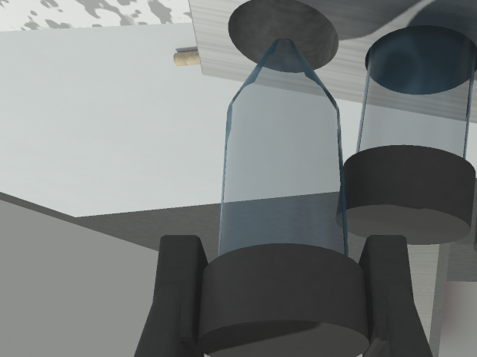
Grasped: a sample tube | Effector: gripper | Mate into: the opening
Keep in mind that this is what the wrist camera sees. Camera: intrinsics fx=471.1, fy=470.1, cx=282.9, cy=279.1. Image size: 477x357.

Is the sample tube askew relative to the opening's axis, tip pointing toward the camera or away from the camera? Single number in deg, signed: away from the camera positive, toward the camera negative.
16
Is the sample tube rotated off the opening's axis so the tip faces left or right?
left
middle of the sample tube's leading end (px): (283, 49)
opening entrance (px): (283, 39)
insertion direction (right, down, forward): [0.15, -0.98, 0.15]
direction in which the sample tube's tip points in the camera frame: [0.00, -0.91, 0.41]
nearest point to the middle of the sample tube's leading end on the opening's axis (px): (281, 46)
